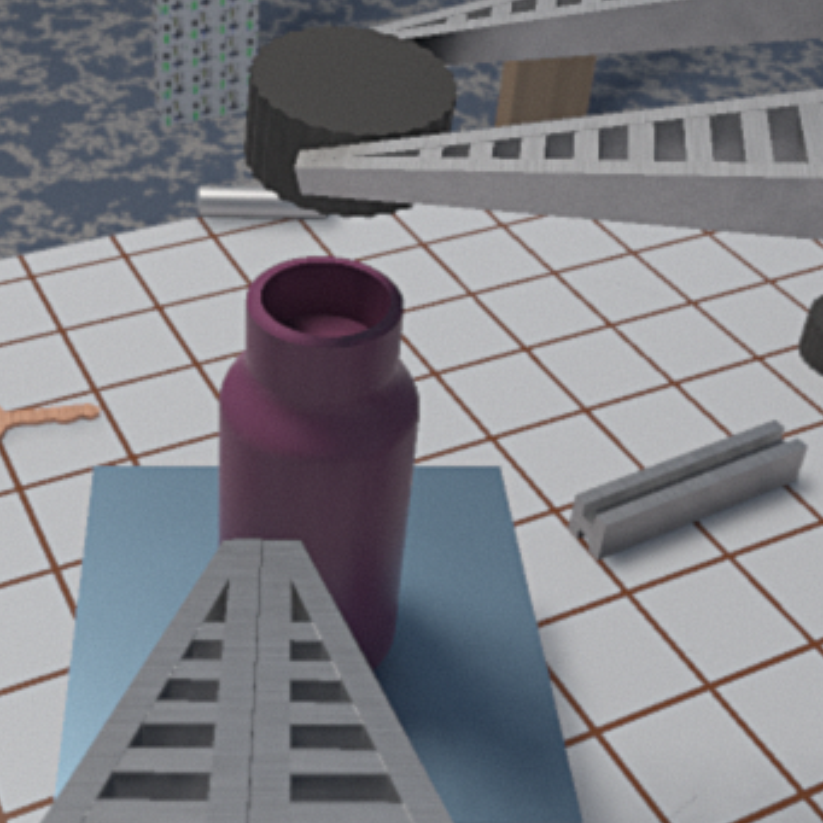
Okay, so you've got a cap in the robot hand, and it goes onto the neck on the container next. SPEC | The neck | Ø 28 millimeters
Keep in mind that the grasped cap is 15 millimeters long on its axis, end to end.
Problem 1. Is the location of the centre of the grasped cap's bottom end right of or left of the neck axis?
right

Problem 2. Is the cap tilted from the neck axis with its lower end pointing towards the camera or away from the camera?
away

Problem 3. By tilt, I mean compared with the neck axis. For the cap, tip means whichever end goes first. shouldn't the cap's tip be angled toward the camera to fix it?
yes

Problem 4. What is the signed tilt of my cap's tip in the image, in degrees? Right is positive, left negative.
-3°
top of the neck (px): [325, 297]
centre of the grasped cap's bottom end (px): [343, 158]
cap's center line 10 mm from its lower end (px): [350, 105]
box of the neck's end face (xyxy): [249, 255, 401, 343]
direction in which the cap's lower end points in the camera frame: [-0.08, 0.74, 0.67]
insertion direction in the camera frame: [-0.03, 0.79, 0.61]

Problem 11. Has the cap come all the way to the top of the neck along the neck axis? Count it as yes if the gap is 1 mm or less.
no
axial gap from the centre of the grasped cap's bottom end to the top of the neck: 28.3 mm
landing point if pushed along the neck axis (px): [334, 301]
